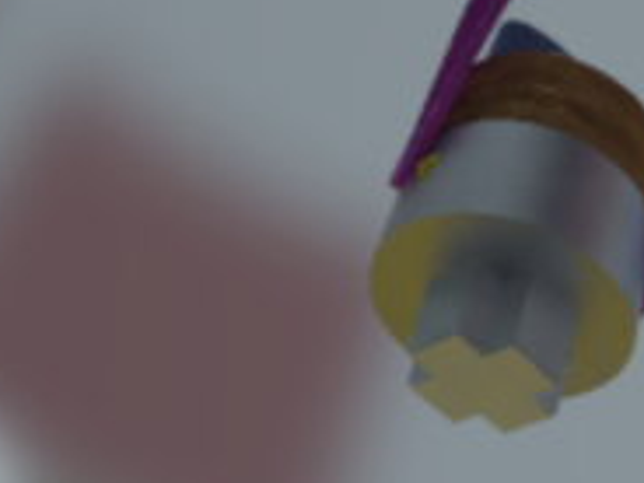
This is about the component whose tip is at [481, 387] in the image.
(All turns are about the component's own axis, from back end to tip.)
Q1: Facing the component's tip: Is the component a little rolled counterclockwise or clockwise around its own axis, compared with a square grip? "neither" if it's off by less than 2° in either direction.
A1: Clockwise
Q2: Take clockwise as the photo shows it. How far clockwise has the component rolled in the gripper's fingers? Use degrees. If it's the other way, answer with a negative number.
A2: +20
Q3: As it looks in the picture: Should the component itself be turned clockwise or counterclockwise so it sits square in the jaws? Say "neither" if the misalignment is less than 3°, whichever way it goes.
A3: Counterclockwise
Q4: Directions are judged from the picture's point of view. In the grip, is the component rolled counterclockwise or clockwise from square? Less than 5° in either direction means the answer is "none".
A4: Clockwise
